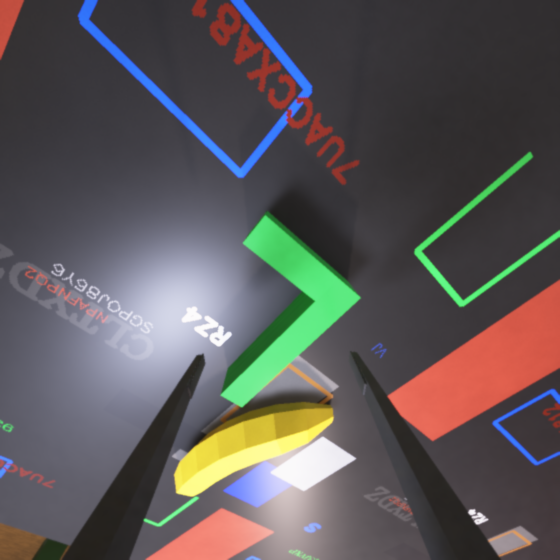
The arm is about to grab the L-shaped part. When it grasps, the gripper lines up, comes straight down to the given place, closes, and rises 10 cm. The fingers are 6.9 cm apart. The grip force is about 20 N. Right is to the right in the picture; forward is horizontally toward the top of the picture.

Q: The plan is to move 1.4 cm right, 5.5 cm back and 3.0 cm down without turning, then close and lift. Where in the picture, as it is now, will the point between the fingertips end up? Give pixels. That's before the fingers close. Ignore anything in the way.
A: (297, 391)

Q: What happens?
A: A finger hits the L-shaped part on the way in.

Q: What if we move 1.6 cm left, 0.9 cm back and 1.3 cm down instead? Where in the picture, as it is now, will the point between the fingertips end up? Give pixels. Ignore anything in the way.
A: (246, 354)

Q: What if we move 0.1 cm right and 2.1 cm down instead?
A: (279, 331)
